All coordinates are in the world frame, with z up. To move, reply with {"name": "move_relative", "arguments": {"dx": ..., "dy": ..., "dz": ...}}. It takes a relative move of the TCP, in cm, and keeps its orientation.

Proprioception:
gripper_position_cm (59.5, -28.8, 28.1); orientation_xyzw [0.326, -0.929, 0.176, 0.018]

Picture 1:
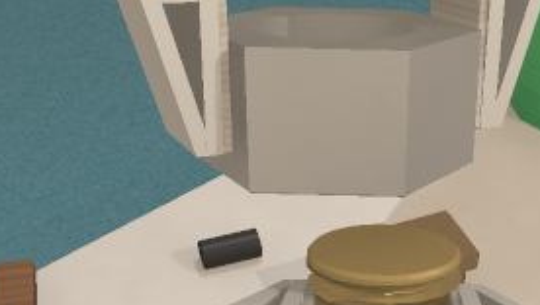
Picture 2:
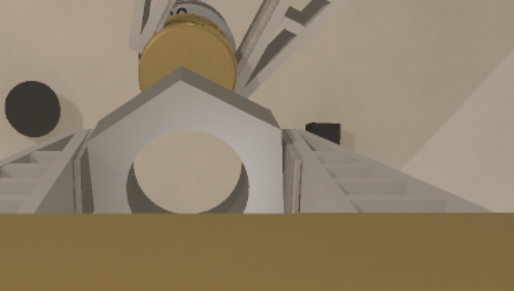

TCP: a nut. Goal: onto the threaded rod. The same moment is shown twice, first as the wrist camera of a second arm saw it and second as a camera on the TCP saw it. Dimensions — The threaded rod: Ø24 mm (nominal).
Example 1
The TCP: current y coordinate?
-28.8
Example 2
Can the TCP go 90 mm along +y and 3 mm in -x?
{"name": "move_relative", "arguments": {"dx": -0.3, "dy": 9.0, "dz": 0.0}}
